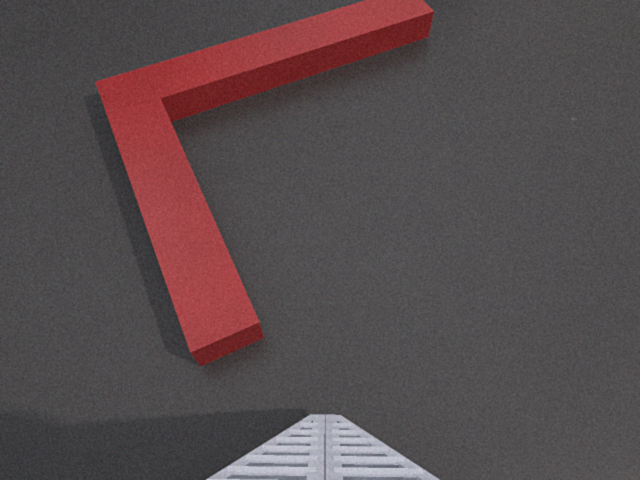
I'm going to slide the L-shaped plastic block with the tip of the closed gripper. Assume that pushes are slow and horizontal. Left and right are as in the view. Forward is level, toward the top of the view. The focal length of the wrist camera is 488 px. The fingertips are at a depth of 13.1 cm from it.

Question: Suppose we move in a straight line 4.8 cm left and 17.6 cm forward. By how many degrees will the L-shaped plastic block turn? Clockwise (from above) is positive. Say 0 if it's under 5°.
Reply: 0

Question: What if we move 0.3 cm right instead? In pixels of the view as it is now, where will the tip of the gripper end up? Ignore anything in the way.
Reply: [335, 434]
